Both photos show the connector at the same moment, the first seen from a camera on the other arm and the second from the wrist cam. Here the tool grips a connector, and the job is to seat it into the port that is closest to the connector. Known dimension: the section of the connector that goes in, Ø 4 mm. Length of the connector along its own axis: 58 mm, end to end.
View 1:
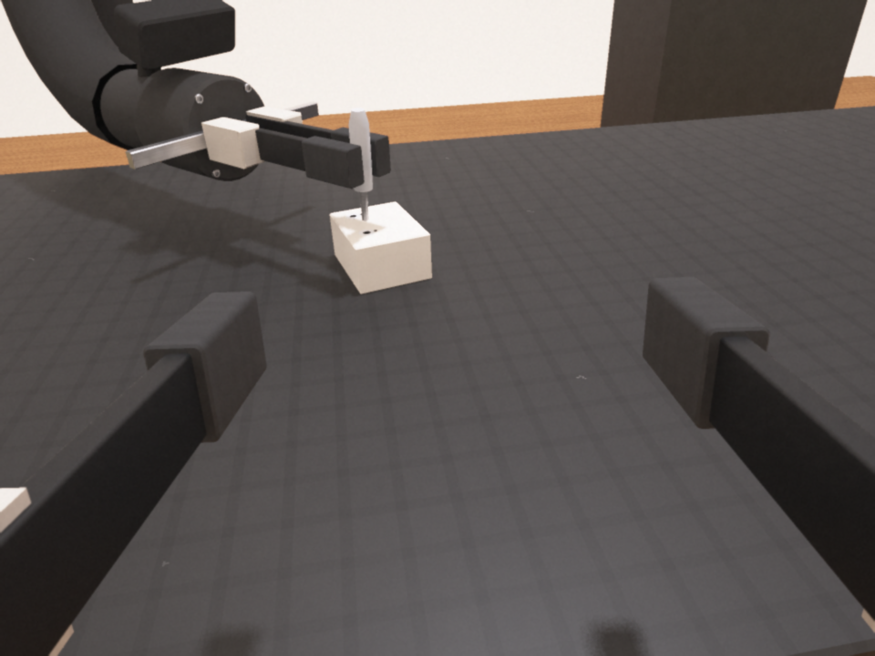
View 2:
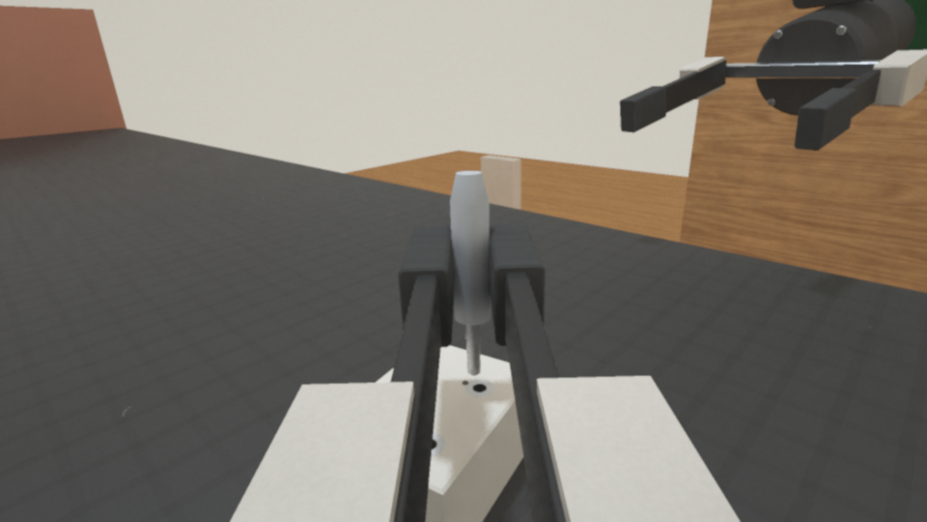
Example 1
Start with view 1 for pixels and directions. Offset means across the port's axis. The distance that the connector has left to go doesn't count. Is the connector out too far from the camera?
Yes
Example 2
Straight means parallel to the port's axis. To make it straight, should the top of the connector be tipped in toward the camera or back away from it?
It should be tipped 2.2 degrees back away from the camera.
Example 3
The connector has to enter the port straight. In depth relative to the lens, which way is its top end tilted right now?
Toward the lens
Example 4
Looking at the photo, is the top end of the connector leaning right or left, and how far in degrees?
Right, 1.8°
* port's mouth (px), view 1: (366, 232)
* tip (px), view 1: (365, 220)
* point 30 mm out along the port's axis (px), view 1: (361, 179)
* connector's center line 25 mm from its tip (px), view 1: (362, 175)
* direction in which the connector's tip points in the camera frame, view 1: [0.00, 0.83, 0.56]
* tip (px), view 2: (474, 373)
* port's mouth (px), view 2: (479, 388)
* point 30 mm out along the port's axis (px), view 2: (477, 297)
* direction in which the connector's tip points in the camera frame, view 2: [0.03, 0.95, 0.32]
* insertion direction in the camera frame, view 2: [0.04, 0.93, 0.37]
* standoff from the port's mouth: 6.4 mm
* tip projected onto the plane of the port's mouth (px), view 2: (474, 391)
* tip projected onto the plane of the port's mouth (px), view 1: (366, 231)
